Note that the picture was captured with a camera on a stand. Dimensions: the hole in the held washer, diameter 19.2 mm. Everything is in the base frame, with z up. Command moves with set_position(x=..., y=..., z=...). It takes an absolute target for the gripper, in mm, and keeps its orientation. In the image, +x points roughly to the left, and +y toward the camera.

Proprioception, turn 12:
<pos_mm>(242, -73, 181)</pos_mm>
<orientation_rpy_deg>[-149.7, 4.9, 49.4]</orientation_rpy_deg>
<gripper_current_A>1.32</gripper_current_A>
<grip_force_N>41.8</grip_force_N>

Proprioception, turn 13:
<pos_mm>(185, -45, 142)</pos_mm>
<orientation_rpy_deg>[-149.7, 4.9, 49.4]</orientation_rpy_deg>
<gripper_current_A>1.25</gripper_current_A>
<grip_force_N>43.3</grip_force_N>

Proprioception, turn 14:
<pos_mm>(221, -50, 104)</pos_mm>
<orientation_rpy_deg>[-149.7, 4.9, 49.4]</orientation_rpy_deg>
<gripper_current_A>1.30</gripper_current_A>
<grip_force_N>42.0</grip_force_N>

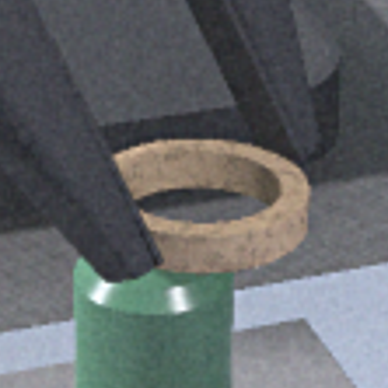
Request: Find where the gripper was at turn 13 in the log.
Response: (185, -45, 142)
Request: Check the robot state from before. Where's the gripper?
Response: (221, -50, 104)
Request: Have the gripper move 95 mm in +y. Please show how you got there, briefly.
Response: Now at (221, -50, 104)
Move by (0, 95, 0)
x: 221 + 0 = 221
y: -50 + 95 = 45
z: 104 + 0 = 104
Answer: set_position(x=221, y=45, z=104)
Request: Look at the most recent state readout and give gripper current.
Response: 1.30 A
